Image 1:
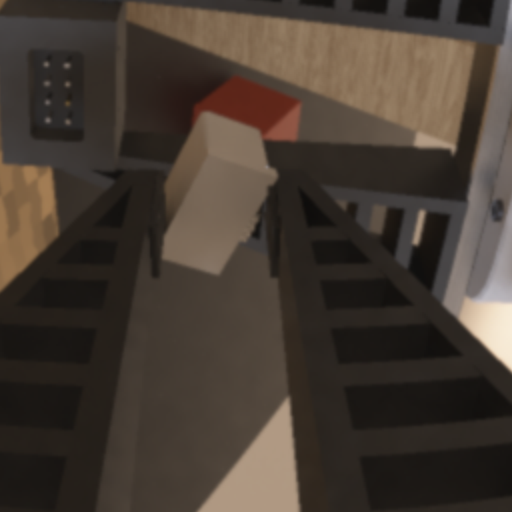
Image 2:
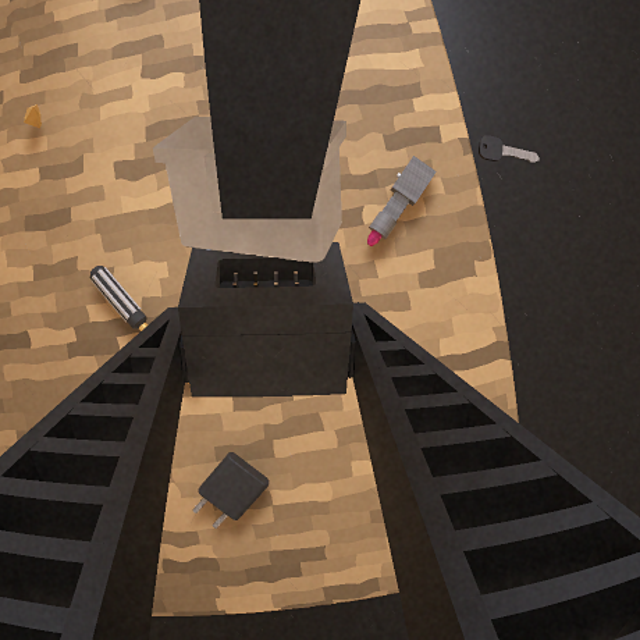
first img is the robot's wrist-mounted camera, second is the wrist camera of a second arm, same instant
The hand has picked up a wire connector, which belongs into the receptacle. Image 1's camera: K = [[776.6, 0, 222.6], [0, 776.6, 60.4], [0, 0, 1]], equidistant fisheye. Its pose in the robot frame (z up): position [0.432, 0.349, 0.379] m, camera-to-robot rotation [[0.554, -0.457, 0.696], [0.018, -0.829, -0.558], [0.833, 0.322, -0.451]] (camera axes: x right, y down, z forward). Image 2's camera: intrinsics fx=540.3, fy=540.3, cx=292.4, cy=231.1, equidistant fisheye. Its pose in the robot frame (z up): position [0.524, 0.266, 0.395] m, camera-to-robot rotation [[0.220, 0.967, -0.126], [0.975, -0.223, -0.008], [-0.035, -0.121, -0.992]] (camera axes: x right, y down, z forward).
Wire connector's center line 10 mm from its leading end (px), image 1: [211, 201]
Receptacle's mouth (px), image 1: [56, 96]
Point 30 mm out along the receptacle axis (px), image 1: [27, 173]
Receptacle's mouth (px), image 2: [265, 272]

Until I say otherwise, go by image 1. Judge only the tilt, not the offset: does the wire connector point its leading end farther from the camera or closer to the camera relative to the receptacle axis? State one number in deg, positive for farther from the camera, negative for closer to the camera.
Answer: -4
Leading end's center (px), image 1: [208, 165]
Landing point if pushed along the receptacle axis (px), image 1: [206, 103]

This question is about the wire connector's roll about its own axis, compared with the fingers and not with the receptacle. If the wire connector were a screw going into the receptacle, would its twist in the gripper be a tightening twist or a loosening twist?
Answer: It would be a tightening twist of 25 degrees.

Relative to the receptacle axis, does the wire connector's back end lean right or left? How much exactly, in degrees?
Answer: Right, 3 deg
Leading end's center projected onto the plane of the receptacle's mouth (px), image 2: [267, 371]

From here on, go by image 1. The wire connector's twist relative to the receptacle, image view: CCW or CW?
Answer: CW

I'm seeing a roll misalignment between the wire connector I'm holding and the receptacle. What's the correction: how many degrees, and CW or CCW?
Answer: 21° CCW

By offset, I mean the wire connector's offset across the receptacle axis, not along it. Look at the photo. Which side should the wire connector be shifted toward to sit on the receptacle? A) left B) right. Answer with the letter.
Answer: A

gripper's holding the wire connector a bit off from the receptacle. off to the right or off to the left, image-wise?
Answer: to the right
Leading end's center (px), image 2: [262, 233]
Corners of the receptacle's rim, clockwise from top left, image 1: [27, 48], [83, 51], [84, 142], [30, 139]
